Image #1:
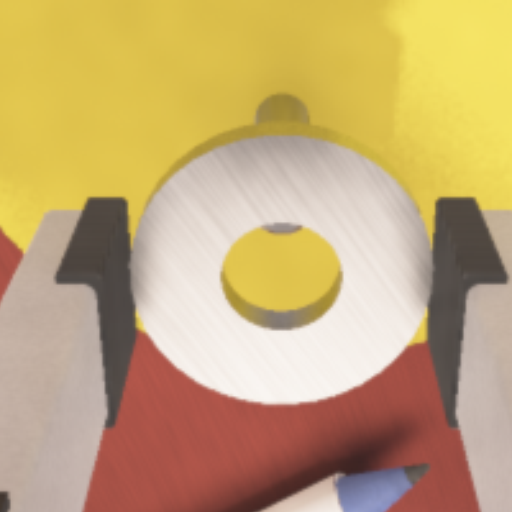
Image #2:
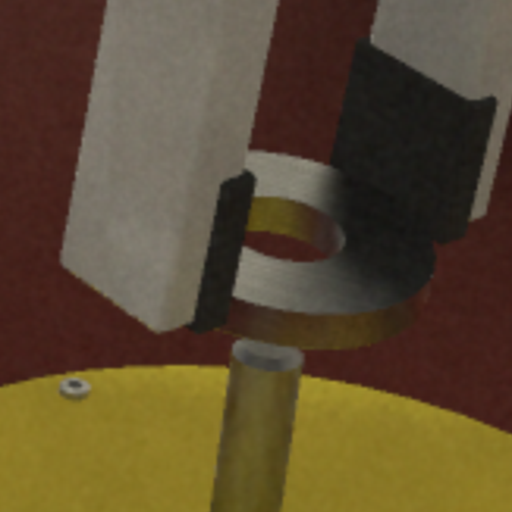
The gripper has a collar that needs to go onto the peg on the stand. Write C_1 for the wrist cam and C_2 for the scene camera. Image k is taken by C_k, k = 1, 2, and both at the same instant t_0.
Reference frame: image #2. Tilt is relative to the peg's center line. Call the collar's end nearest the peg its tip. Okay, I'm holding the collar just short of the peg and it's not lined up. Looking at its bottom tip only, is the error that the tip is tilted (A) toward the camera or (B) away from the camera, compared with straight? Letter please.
B

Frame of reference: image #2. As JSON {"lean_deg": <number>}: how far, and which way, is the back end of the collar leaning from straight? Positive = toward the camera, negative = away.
{"lean_deg": 4}

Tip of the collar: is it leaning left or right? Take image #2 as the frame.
Left.

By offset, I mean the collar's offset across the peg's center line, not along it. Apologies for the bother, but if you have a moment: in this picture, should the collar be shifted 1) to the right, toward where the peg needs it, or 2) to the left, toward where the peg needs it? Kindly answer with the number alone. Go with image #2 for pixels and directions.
1

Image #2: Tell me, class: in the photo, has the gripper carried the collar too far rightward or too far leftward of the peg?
It has carried it too far leftward.
